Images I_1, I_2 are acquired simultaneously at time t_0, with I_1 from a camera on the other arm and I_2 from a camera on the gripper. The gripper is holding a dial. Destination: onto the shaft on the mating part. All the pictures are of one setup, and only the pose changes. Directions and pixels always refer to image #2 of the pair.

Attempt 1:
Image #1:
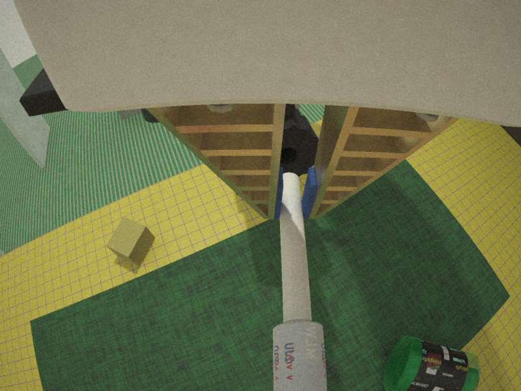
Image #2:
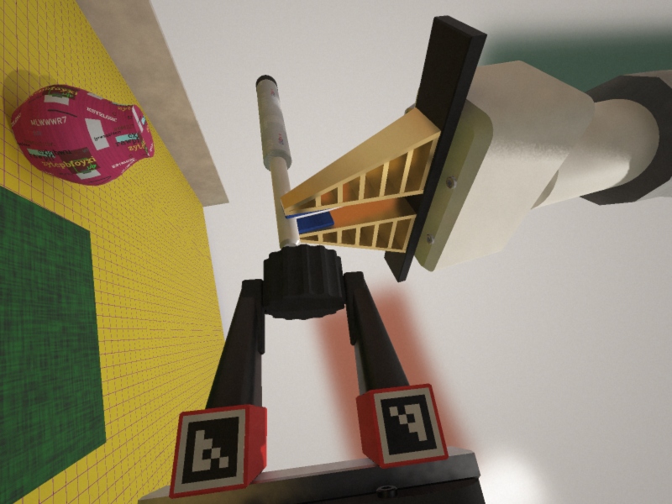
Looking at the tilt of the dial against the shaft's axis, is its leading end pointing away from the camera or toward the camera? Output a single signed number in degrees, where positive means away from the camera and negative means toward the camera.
-10

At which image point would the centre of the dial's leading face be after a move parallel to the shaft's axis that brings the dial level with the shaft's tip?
[299, 246]

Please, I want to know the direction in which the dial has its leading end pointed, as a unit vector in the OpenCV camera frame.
[-0.11, -0.87, 0.48]

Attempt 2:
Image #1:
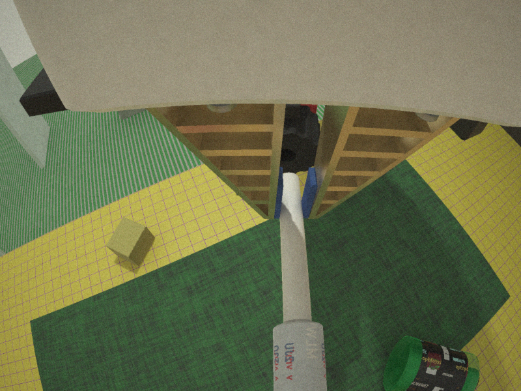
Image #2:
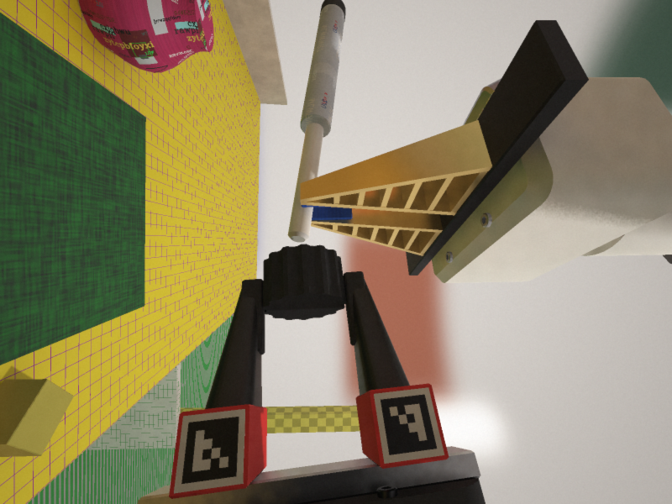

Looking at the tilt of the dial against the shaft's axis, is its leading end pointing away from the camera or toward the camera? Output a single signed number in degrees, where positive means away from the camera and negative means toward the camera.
+7

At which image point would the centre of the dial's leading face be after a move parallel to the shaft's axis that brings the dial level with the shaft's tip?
[306, 240]

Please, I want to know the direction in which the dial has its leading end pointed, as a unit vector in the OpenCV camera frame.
[-0.11, -0.87, 0.48]

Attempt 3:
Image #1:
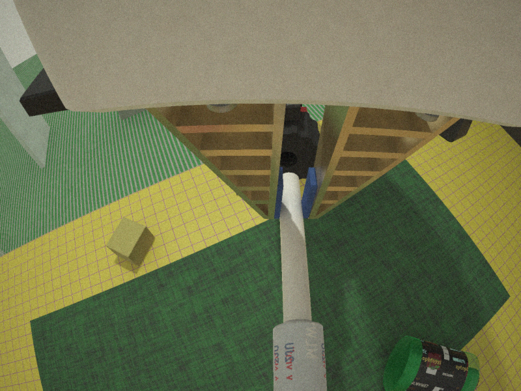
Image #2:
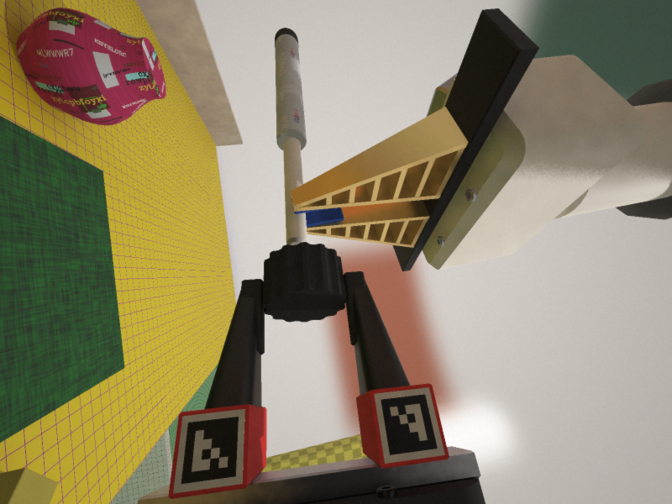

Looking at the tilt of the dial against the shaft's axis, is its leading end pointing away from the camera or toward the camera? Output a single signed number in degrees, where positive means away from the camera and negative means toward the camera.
+4

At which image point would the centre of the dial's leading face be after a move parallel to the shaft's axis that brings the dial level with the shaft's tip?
[301, 245]

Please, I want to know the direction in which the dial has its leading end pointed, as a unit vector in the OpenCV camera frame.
[-0.11, -0.83, 0.55]

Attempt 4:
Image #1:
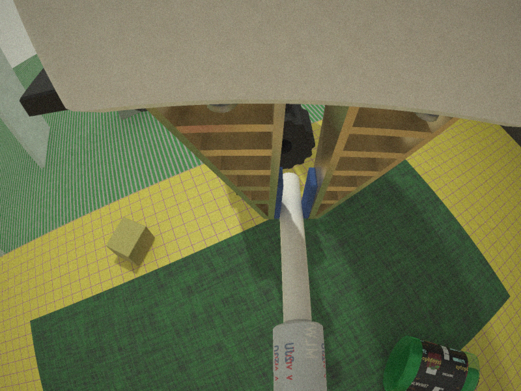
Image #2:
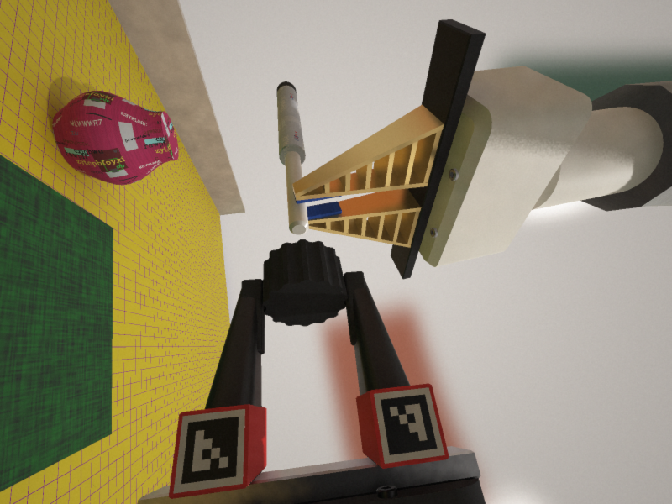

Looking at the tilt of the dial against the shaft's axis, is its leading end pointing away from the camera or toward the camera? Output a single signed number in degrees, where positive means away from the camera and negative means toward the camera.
0

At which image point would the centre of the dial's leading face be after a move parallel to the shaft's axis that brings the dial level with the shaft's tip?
[299, 232]

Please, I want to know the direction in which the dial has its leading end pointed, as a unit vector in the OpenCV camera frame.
[-0.14, -0.73, 0.67]

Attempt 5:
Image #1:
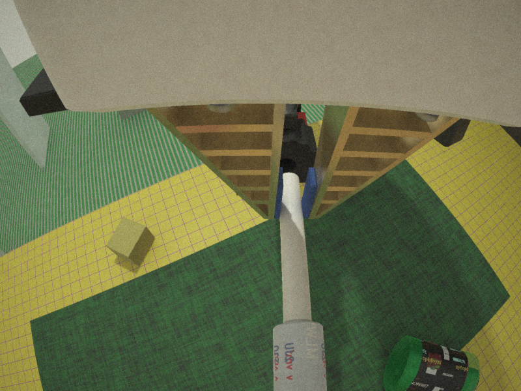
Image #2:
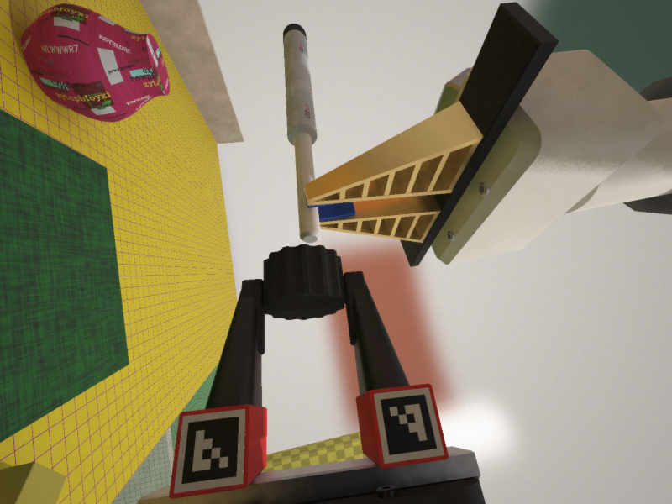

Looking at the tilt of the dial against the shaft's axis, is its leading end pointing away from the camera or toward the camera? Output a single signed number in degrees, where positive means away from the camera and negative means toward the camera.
0

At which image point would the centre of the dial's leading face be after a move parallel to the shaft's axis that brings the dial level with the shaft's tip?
[301, 240]

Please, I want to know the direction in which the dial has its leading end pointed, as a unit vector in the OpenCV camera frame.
[-0.11, -0.87, 0.48]
